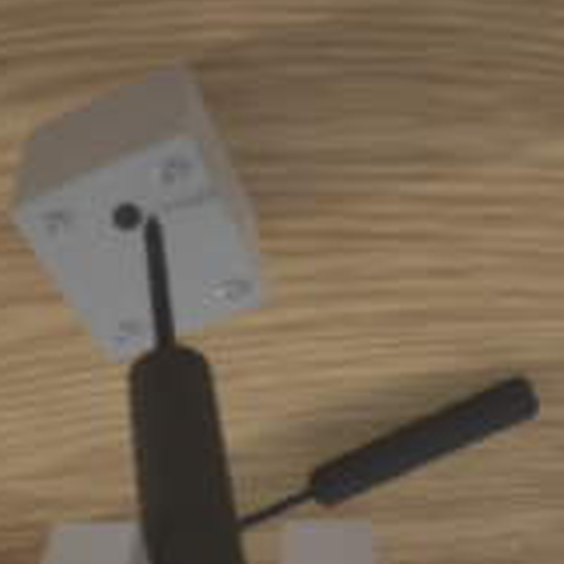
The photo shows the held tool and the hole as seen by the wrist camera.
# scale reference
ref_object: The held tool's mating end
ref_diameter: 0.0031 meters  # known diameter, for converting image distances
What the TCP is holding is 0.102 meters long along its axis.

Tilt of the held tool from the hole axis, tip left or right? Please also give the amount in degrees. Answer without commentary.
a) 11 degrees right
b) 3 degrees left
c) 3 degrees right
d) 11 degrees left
b

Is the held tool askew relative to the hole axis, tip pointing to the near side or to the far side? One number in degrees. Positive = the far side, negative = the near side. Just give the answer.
-3

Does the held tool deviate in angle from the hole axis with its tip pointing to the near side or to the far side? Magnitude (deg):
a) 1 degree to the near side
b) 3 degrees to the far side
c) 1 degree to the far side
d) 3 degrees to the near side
d
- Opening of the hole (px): (127, 217)
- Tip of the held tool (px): (151, 214)
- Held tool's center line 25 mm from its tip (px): (161, 305)
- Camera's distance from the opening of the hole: 15.7 cm
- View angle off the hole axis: 30 degrees
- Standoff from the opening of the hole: 0.2 mm
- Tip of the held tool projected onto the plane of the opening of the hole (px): (151, 213)
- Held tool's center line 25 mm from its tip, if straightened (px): (150, 299)
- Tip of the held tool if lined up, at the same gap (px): (127, 217)
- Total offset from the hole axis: 4.1 mm
